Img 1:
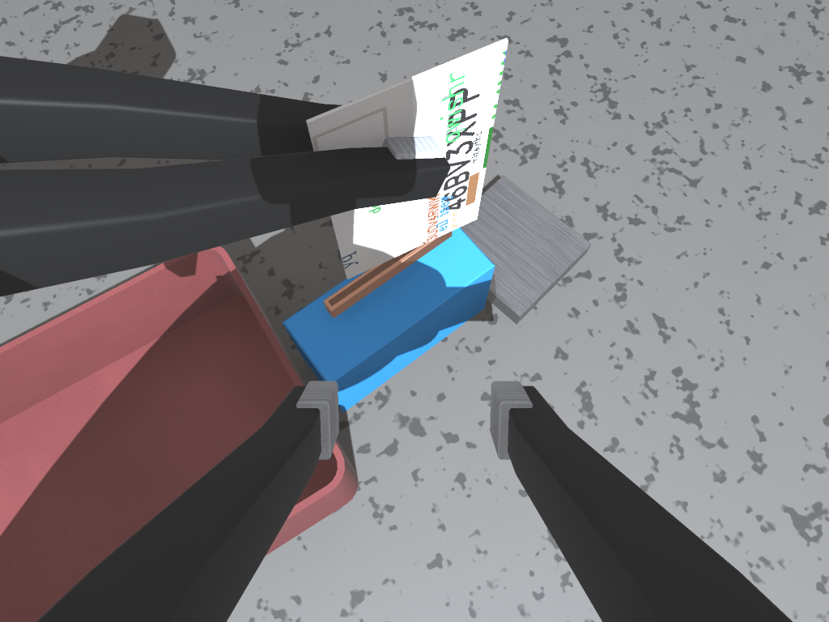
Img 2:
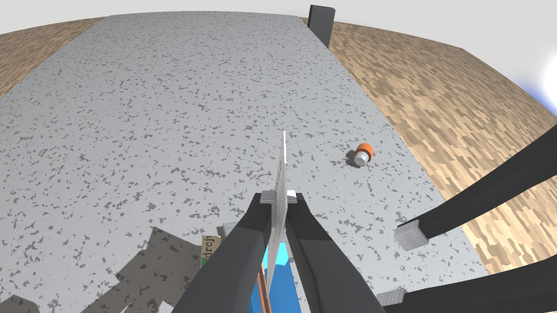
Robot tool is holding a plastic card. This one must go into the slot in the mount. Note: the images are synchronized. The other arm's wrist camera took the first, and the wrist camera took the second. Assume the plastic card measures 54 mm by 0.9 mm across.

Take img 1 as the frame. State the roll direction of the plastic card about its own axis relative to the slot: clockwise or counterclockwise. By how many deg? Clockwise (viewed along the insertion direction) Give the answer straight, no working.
Clockwise, 10 degrees

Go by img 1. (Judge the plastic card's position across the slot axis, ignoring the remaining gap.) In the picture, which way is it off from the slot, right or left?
right

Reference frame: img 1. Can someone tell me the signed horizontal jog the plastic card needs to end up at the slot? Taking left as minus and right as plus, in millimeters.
-9.2 mm

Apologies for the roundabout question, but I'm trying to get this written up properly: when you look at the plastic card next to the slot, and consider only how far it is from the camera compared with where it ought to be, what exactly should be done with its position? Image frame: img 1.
Move it closer to the camera

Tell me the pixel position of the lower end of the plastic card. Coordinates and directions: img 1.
(413, 248)

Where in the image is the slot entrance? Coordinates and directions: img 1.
(389, 262)

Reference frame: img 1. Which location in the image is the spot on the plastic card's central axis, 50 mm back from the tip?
(411, 167)

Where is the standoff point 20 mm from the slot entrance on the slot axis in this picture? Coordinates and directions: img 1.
(386, 237)

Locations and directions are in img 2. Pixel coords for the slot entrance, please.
(261, 279)

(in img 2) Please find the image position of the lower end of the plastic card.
(268, 261)

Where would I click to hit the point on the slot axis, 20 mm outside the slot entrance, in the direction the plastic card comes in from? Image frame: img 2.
(264, 264)

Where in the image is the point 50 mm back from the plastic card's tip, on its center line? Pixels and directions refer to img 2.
(276, 214)

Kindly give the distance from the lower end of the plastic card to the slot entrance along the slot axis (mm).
9.4 mm

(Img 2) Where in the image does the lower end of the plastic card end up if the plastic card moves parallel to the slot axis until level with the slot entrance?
(266, 268)

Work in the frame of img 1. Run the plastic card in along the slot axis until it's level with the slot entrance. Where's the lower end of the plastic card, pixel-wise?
(413, 259)

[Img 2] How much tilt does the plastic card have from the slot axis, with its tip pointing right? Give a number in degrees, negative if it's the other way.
0

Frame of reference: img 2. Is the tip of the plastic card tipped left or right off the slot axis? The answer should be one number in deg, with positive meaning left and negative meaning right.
0
